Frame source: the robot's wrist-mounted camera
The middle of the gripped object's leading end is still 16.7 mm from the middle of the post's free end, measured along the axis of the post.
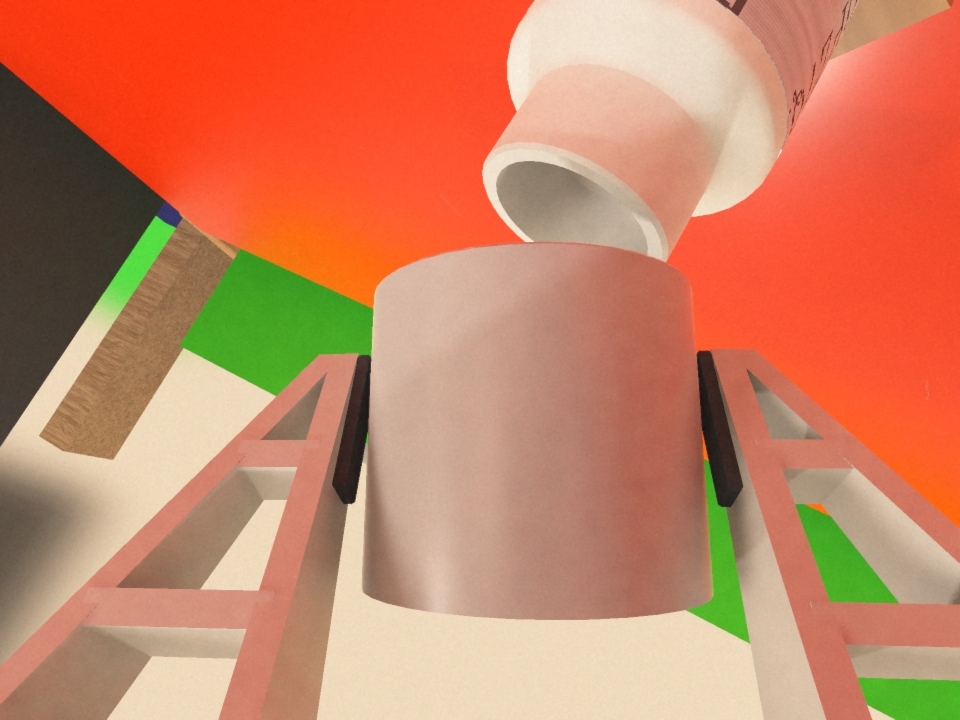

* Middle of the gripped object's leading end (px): (529, 301)
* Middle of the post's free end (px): (568, 222)
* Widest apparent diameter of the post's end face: 198 px
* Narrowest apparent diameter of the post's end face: 98 px
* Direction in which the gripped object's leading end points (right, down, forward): [0.01, -0.98, 0.21]
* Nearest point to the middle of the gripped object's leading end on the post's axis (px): (509, 320)
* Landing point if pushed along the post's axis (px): (596, 190)
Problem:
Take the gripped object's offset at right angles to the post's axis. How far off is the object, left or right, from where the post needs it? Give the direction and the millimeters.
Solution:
1.0 mm right
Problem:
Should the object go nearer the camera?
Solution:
No
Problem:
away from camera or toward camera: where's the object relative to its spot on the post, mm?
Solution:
toward camera, 10.4 mm
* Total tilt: 30°
